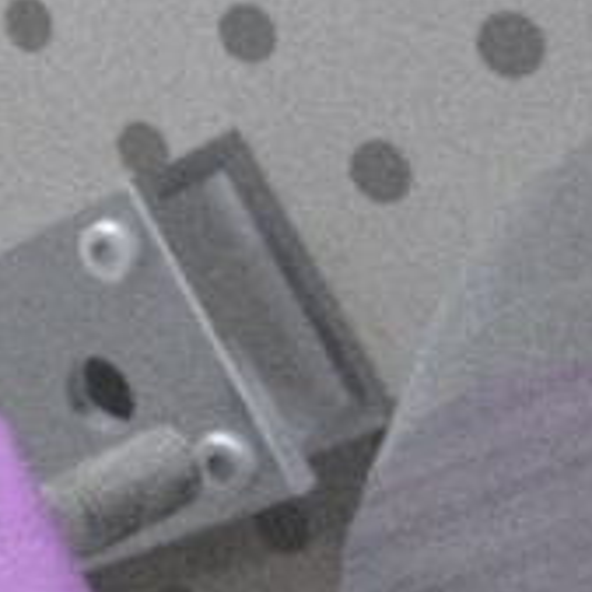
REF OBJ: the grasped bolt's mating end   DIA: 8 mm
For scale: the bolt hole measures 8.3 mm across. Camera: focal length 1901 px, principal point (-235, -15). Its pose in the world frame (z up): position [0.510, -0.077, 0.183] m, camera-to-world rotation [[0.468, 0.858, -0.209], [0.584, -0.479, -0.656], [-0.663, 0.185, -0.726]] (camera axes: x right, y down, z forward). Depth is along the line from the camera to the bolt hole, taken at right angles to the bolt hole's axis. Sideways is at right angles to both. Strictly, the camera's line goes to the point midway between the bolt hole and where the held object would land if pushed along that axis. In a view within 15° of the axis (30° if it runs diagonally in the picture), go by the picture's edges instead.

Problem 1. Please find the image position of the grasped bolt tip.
(172, 466)
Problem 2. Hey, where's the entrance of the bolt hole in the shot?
(99, 394)
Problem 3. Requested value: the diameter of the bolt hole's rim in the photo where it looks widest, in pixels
82 px
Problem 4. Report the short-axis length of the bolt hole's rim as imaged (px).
61 px
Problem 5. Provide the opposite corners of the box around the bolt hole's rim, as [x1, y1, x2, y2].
[66, 356, 134, 432]
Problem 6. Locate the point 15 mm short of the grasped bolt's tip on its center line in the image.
(66, 519)
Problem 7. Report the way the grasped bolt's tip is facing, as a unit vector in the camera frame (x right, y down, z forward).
[0.78, -0.17, 0.60]
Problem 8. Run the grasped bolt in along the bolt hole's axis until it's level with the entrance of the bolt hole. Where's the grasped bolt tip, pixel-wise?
(220, 431)
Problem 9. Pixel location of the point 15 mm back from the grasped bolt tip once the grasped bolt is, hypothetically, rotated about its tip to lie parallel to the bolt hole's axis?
(89, 526)
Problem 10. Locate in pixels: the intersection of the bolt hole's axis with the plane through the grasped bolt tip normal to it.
(49, 426)
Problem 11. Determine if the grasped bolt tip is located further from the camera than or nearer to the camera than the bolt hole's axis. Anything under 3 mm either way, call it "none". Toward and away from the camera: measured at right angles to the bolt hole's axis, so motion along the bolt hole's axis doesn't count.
nearer
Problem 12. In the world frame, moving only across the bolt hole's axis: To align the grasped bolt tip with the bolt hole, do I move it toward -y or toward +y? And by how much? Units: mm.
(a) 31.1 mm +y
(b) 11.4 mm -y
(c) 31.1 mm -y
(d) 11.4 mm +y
b
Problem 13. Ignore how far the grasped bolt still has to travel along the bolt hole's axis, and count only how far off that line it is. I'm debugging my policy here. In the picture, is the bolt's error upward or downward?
Downward
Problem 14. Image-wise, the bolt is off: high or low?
Low
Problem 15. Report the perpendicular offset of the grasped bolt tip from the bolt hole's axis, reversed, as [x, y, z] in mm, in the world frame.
[-8.3, -11.4, 0.0]
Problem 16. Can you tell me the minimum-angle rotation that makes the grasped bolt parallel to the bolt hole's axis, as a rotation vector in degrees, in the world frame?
[-8, 5, 0]
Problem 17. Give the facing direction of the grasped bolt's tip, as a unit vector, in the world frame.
[0.09, 0.15, -0.99]
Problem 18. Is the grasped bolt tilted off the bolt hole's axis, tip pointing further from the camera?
no
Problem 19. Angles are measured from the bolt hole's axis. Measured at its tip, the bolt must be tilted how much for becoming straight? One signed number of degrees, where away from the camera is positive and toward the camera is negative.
+8°
